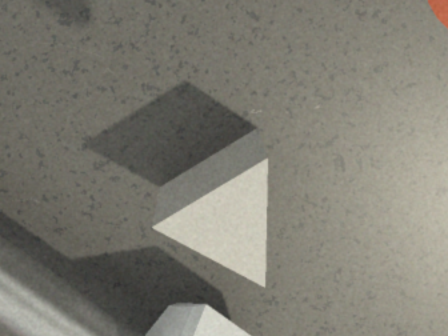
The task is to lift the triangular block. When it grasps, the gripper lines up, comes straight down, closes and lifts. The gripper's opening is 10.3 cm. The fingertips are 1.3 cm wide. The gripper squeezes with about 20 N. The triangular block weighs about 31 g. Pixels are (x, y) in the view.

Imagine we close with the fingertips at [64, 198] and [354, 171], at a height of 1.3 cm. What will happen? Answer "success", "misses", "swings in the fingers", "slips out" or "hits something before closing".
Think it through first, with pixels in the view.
Way in: clear.
The fingers overlap it by 3.1 cm from their tips.
Width at the pads: 3.6 cm
Once gripped, the pads press on it head-on.
Weight: about 31 g
Center of mass: [226, 203], 0.7 cm horizontally from the middle of where it's gripped
The pads can hold that.
Answer: success
